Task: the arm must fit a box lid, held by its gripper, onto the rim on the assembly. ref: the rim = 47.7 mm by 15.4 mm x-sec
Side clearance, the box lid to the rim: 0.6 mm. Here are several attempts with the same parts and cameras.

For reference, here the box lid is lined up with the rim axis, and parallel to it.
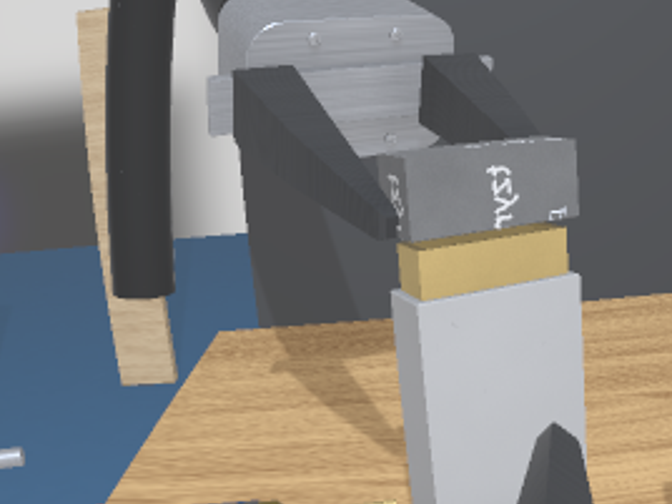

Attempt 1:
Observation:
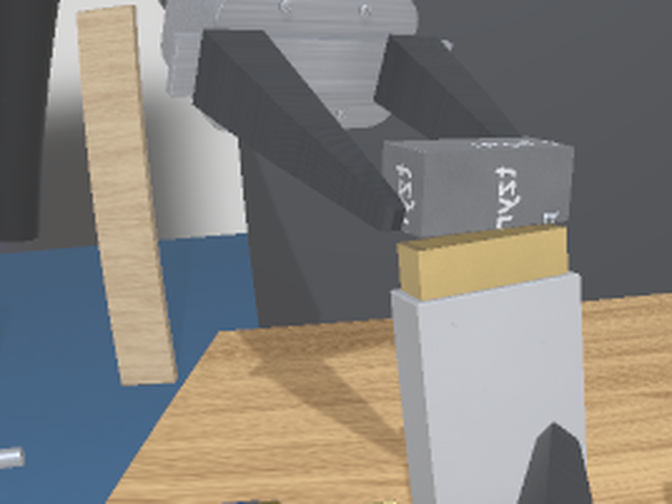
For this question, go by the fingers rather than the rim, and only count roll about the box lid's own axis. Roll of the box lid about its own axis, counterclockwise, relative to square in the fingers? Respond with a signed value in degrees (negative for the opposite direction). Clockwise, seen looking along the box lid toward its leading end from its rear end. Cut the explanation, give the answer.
0
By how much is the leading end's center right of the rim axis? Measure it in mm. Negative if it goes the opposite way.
-1

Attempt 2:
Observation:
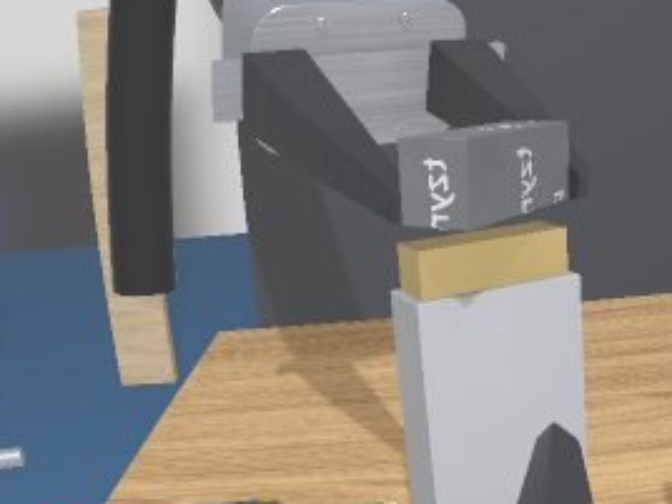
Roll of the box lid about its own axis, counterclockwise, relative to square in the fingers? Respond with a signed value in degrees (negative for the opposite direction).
30
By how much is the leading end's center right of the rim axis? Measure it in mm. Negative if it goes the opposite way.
3

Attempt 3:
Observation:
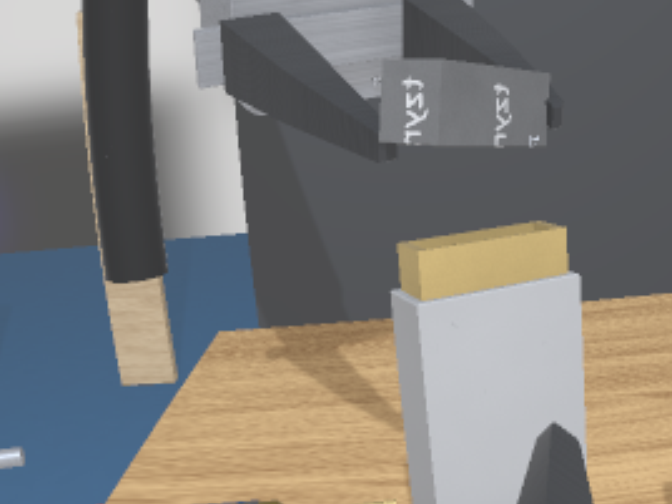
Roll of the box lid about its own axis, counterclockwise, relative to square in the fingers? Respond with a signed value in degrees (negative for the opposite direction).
25
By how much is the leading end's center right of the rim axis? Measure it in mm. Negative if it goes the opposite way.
-3

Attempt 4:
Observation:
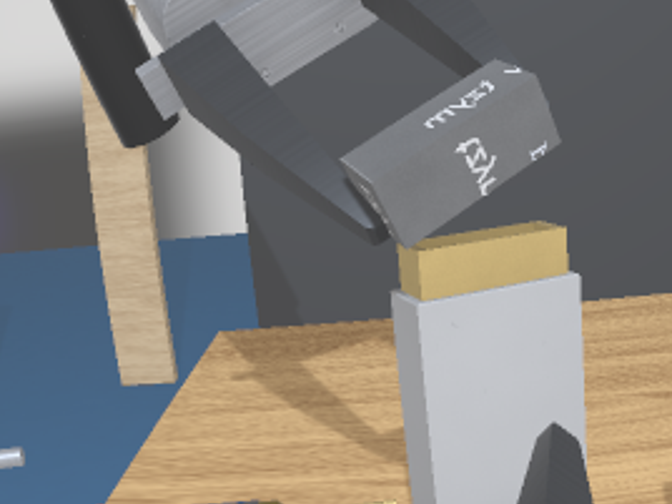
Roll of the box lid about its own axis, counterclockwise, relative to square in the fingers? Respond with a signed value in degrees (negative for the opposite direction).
0
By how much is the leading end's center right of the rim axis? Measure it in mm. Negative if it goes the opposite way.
-3

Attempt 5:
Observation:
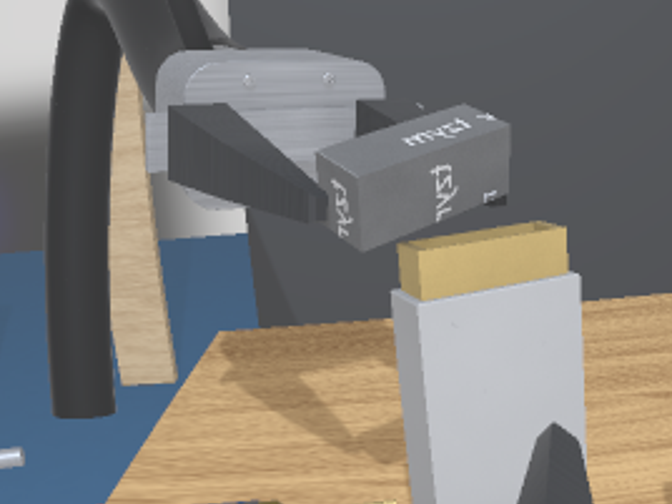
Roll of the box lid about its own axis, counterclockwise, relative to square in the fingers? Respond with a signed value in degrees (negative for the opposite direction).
11
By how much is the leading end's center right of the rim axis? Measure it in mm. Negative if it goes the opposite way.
-19

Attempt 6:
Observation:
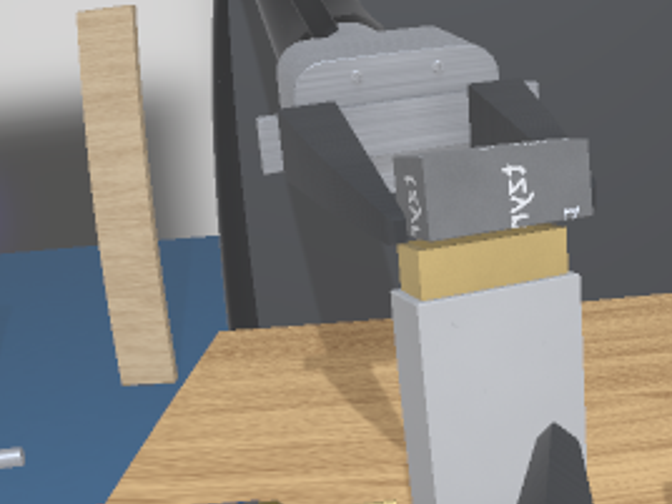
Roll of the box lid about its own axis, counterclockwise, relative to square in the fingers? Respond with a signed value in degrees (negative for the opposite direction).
10
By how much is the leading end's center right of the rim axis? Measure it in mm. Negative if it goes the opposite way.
5
